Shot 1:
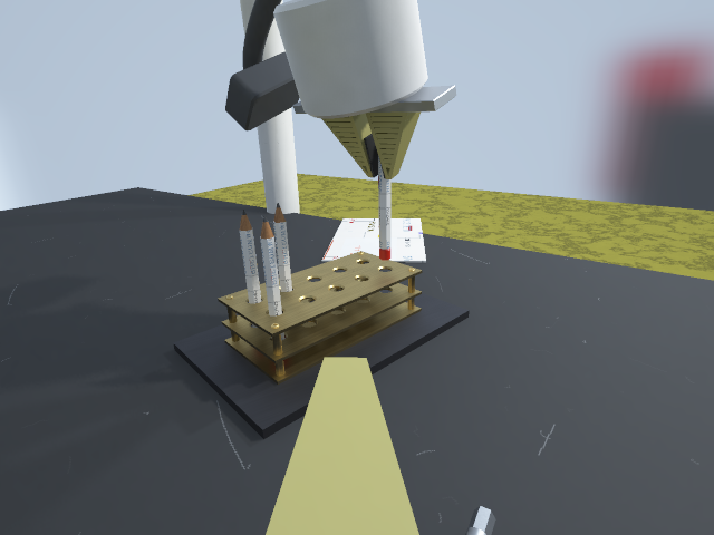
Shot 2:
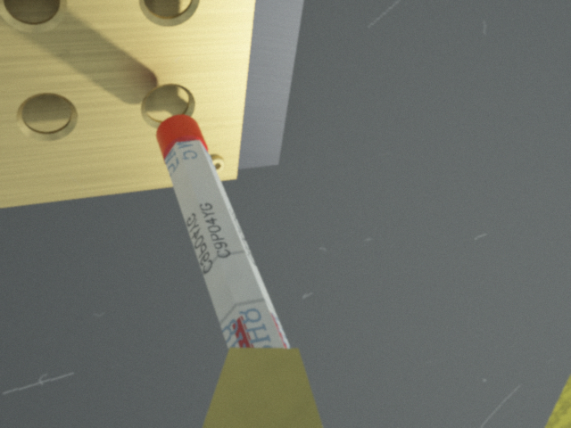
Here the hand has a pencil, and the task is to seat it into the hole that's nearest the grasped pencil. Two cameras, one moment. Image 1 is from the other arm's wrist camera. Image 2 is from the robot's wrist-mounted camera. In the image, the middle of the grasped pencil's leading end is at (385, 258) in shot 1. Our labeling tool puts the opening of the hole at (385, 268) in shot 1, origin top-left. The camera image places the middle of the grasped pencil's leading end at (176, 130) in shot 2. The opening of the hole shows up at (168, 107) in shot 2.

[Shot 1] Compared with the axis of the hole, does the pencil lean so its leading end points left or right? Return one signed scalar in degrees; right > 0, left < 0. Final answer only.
0.1
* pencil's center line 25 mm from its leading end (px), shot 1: (384, 225)
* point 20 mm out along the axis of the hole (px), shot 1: (385, 243)
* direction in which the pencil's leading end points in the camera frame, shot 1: [0.03, 0.93, 0.36]
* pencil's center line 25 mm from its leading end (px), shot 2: (208, 213)
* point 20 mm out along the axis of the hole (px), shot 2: (191, 167)
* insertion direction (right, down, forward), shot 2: [-0.33, -0.67, 0.67]
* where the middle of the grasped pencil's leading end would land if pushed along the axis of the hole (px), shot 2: (168, 107)
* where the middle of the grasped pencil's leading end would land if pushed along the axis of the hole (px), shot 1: (385, 269)
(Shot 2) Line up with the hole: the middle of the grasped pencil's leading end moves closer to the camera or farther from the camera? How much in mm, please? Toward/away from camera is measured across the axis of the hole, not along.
0.0 mm
